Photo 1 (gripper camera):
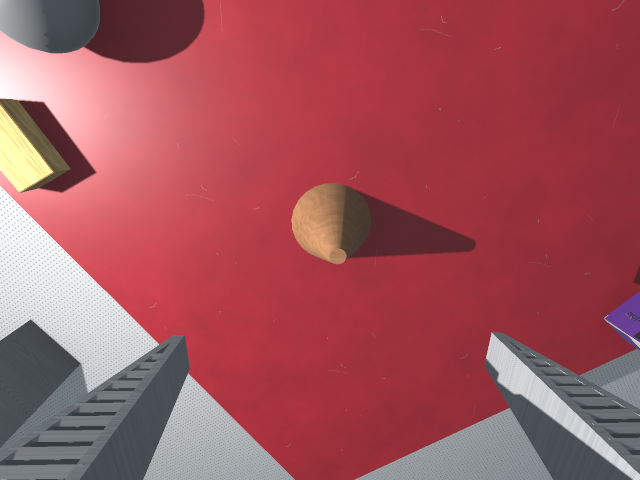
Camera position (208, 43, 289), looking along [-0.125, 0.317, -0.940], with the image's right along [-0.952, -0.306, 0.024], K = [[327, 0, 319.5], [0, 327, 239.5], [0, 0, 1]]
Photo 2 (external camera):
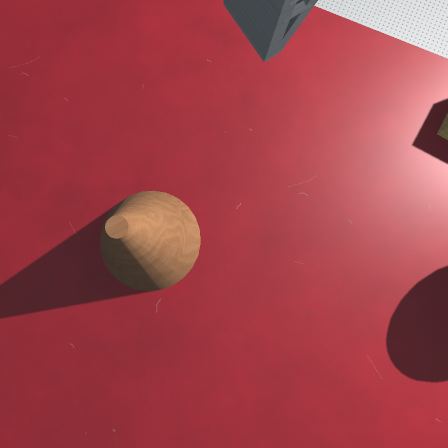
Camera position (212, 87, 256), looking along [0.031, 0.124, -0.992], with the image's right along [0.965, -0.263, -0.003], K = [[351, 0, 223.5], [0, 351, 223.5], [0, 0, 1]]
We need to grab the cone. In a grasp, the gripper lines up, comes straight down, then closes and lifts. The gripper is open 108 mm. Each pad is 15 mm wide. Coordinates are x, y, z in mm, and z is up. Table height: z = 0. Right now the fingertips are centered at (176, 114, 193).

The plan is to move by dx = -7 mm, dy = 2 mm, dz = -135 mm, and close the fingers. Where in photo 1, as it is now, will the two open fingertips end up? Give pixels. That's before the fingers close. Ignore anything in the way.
(260, 236) and (404, 237)

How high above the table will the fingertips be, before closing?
58 mm

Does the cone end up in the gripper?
Yes
